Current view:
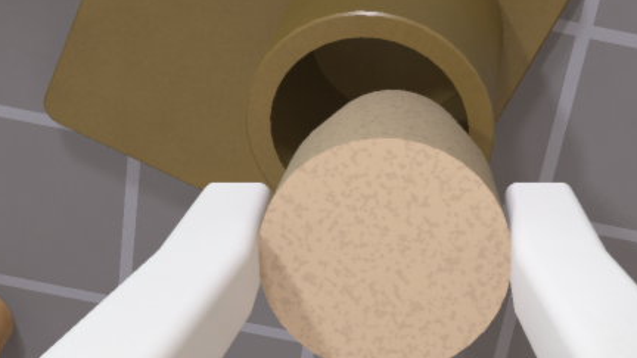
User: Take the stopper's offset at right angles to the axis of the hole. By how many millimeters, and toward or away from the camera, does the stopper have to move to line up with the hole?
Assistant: 2.9 mm toward the camera.
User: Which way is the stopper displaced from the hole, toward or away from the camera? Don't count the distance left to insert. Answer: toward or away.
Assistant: away
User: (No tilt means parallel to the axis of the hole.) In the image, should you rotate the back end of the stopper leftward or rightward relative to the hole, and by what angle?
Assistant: Leftward, 2°
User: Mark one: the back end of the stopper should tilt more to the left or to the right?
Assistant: left
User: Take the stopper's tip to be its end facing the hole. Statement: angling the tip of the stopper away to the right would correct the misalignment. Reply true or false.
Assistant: true
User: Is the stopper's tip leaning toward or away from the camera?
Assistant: It's leaning away from the camera.
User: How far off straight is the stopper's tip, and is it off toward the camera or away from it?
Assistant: 10°, away from the camera
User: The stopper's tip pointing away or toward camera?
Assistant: away
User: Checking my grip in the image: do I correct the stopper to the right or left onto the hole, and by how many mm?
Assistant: Left, 4.8 mm
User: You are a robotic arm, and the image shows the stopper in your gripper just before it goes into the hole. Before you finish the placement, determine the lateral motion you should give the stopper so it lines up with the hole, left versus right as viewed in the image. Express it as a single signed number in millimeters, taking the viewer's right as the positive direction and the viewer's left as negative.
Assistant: -4.8 mm
